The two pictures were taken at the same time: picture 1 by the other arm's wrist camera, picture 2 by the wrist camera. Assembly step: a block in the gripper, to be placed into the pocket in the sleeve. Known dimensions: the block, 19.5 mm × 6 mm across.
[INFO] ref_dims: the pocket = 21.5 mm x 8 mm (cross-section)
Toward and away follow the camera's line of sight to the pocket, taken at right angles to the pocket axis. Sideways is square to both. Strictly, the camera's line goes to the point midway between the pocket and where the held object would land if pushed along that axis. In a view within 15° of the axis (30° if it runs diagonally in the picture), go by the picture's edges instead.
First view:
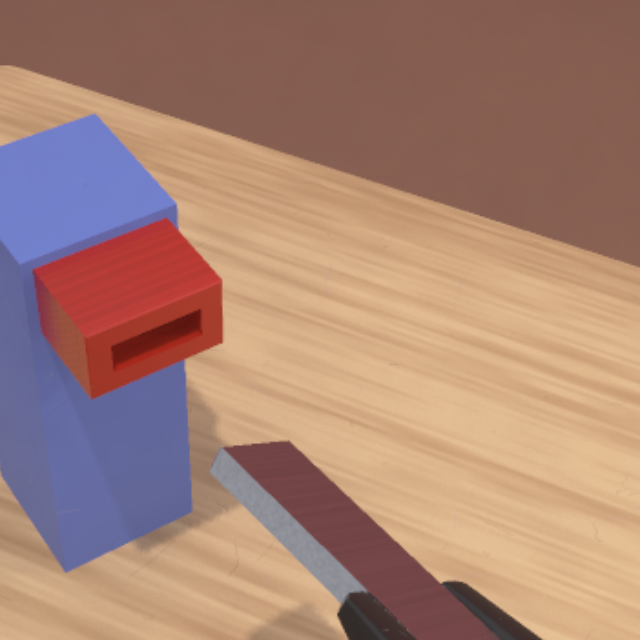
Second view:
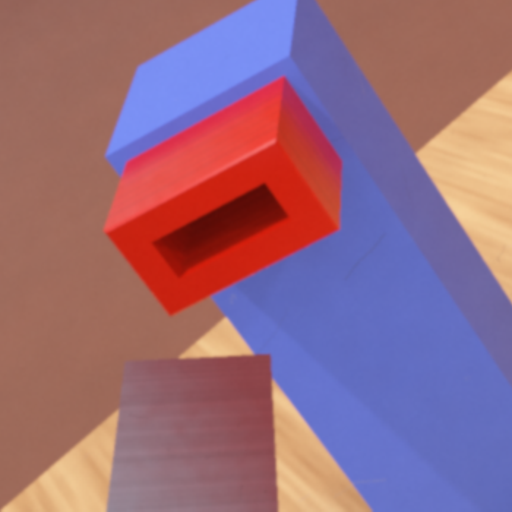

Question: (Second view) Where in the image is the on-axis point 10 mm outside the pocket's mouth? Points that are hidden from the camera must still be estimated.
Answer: (215, 265)
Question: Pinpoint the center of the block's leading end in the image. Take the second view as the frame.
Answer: (199, 373)
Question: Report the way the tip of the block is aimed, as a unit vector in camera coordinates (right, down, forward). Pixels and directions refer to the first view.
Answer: [-0.65, -0.55, 0.52]
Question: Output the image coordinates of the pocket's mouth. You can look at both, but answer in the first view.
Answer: (157, 340)
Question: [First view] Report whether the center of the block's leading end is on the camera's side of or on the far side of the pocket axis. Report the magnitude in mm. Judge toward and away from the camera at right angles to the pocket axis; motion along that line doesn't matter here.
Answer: far side, 0.8 mm
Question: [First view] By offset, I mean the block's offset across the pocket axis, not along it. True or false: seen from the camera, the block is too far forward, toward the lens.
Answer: False
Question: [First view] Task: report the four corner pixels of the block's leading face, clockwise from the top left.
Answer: (220, 447), (282, 441), (273, 459), (211, 466)
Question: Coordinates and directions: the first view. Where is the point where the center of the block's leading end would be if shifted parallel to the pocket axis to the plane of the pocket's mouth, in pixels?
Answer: (157, 343)
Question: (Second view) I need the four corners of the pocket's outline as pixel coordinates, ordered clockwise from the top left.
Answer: (151, 242), (264, 182), (291, 220), (179, 279)
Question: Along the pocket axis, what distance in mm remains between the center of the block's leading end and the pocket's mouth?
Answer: 36.5 mm
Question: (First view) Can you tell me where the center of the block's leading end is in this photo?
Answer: (247, 453)
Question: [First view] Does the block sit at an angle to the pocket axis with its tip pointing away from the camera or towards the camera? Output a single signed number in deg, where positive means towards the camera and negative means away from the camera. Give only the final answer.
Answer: +2
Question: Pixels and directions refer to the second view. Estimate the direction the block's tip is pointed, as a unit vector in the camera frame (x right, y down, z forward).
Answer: [-0.09, -0.37, 0.93]
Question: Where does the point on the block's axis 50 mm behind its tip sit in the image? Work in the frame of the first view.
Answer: (416, 616)
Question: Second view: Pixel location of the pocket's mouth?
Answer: (221, 231)
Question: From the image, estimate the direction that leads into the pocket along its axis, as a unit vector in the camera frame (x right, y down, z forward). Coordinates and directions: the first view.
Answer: [-0.56, -0.60, 0.57]
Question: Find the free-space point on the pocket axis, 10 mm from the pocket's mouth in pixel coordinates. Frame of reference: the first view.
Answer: (181, 369)
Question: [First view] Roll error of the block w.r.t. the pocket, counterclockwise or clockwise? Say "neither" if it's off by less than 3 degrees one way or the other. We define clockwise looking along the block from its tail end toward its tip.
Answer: clockwise
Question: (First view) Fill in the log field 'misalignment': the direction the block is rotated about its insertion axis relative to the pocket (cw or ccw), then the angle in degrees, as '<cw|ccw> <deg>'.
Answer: cw 31
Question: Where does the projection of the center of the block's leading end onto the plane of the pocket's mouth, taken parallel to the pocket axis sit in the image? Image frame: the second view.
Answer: (224, 235)
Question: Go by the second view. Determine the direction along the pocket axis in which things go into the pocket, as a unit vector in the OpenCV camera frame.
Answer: [0.00, -0.42, 0.91]
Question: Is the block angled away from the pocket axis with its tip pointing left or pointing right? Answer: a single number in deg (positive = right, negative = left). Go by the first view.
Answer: -6
